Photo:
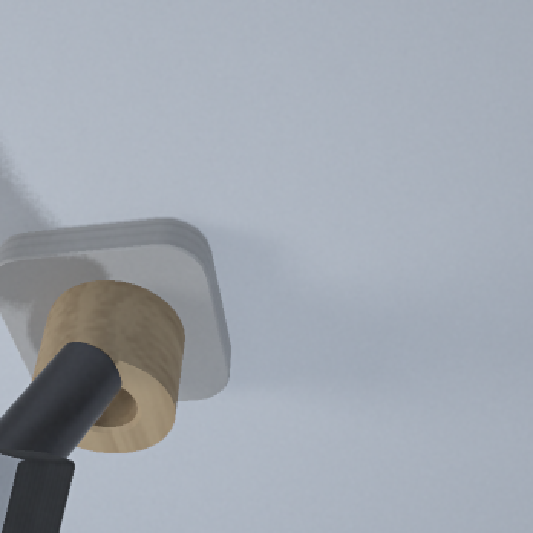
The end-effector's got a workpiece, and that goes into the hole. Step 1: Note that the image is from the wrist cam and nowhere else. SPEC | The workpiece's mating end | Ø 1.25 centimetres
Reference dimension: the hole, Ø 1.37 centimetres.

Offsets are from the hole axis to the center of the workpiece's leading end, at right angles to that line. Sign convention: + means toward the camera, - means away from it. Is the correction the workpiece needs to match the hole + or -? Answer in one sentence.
The correction is -.
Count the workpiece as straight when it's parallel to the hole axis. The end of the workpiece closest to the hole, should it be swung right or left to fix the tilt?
It should be swung left.
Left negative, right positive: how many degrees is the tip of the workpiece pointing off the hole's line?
21.8°
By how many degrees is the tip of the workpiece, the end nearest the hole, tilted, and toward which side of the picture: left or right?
21.8° to the right
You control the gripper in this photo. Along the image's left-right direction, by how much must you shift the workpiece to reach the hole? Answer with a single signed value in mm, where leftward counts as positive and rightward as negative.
-3.0 mm
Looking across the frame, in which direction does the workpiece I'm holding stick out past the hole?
To the left.
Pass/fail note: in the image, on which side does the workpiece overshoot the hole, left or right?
Left
